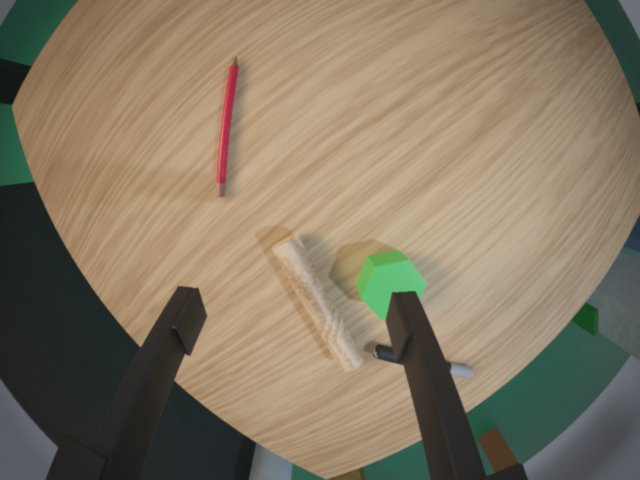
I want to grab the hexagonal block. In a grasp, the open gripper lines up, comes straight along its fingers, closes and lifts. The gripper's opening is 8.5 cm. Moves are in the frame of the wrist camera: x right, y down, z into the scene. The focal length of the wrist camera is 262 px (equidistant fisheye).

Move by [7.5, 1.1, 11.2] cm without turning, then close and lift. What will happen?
It's held firmly, and lifts cleanly.

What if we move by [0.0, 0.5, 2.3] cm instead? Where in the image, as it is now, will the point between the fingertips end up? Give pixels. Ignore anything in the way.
[297, 305]

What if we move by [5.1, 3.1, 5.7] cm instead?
[376, 328]

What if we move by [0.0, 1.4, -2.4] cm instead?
[287, 359]

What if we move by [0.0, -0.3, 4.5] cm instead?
[300, 283]
